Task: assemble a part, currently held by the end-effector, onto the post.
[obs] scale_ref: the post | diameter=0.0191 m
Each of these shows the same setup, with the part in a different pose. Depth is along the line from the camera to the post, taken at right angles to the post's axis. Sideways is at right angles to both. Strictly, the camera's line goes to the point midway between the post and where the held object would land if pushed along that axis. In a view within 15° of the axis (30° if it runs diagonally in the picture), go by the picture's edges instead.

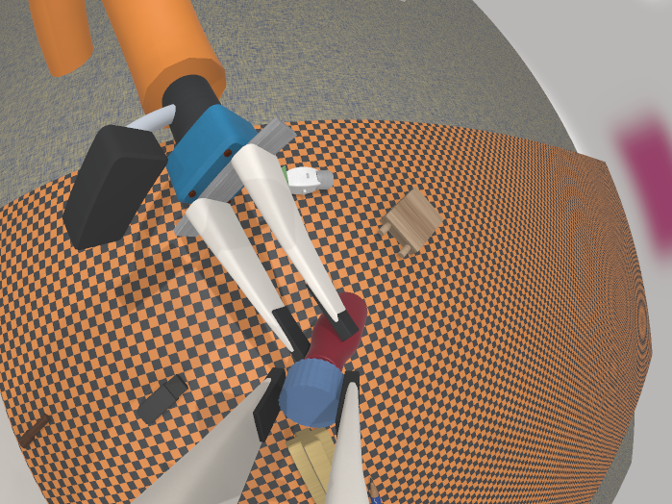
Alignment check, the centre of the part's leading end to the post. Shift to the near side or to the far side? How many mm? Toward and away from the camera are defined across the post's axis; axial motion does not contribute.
near side, 0.2 mm

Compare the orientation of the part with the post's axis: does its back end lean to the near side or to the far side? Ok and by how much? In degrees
far side, 5°
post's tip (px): (319, 373)
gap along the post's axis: 6.0 mm

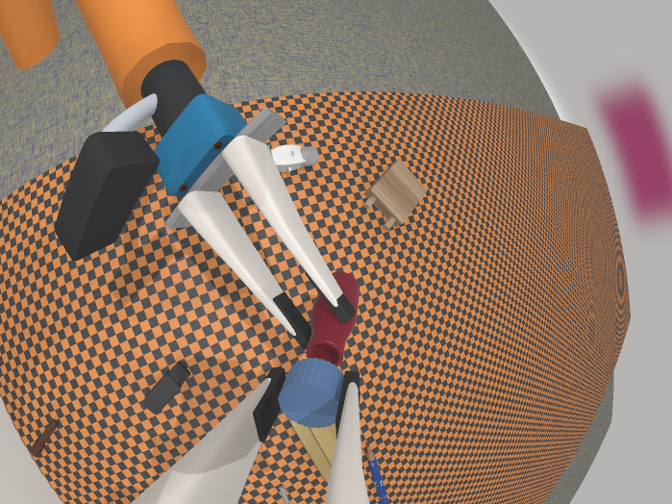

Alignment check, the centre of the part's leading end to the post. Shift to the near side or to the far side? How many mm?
far side, 1.8 mm

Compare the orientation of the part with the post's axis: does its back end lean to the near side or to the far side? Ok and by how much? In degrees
near side, 1°
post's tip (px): (324, 356)
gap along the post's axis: 20.4 mm

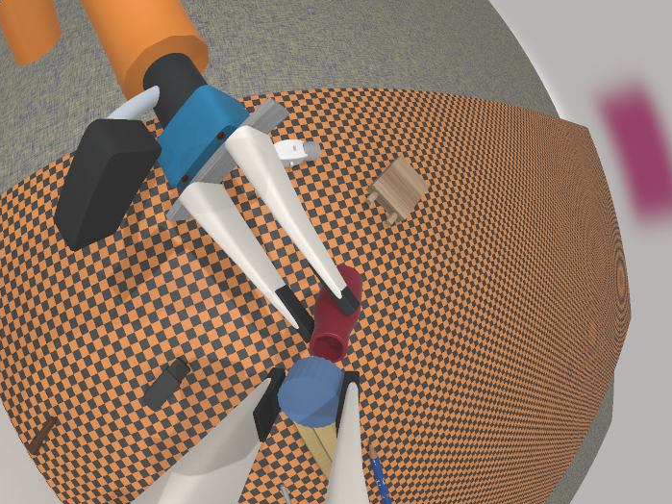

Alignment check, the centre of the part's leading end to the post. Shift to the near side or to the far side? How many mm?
near side, 4.0 mm

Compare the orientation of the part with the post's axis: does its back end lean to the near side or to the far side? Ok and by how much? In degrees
near side, 8°
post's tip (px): (328, 348)
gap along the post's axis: 20.0 mm

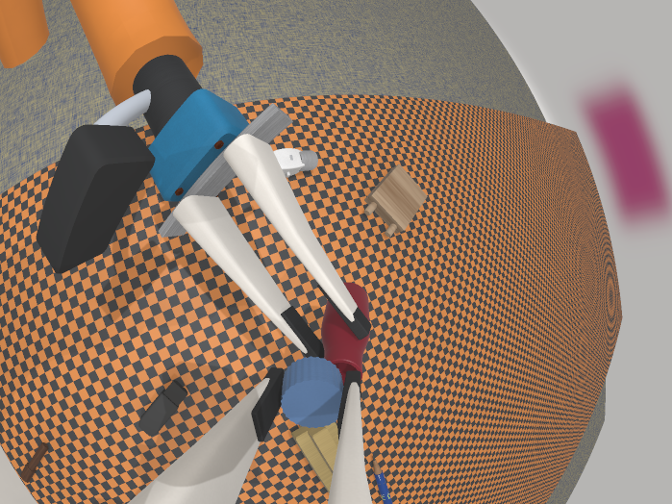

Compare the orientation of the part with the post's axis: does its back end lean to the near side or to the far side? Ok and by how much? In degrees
near side, 6°
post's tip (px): (342, 375)
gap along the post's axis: 6.3 mm

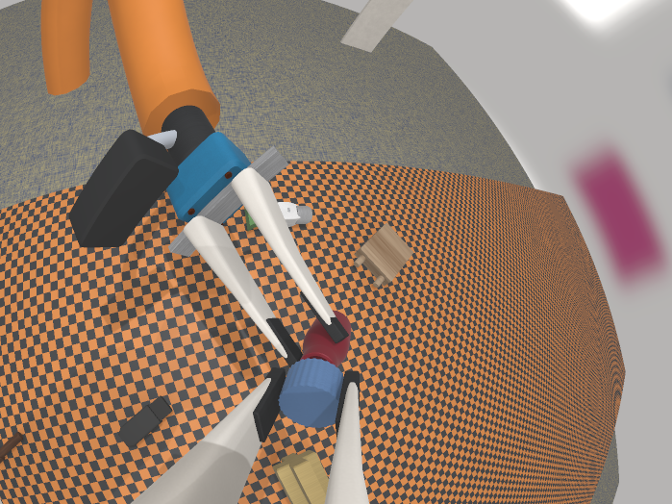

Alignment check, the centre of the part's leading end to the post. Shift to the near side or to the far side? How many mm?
far side, 1.0 mm

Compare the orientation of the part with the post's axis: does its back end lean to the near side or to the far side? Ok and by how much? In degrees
far side, 18°
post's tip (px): (316, 370)
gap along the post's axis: 12.2 mm

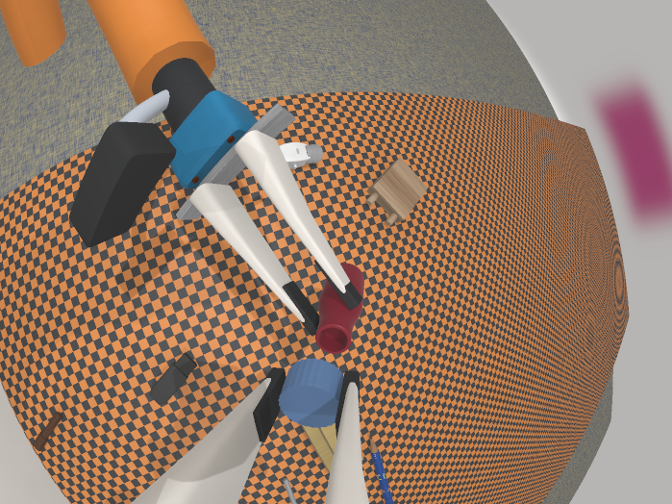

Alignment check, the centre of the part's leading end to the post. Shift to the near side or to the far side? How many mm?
near side, 2.5 mm

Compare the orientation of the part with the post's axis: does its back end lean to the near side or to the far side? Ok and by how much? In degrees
0°
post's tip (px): (333, 340)
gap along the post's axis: 29.9 mm

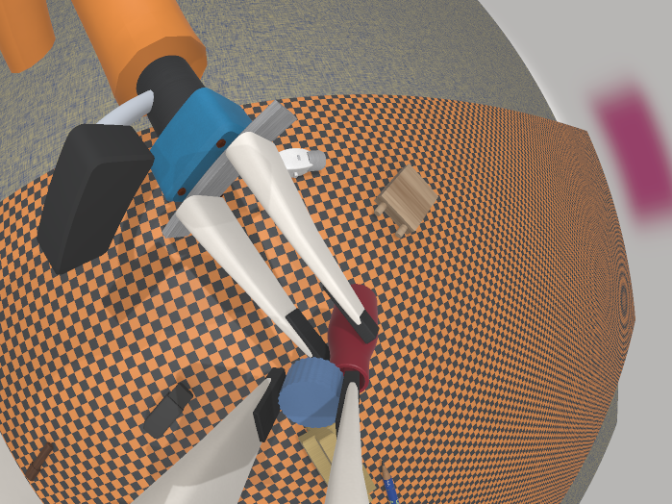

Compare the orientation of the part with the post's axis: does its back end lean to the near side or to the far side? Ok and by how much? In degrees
near side, 3°
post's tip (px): (347, 380)
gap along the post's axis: 1.2 mm

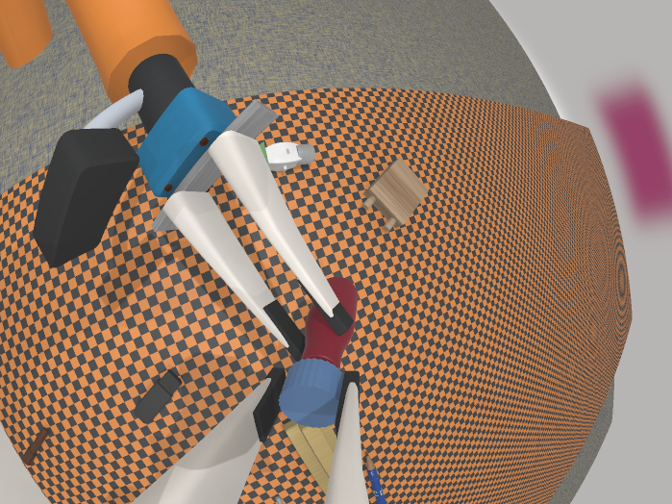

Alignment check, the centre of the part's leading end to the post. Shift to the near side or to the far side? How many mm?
0.0 mm

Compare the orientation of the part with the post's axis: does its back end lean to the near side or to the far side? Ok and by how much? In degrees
0°
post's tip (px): (318, 371)
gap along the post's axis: 6.6 mm
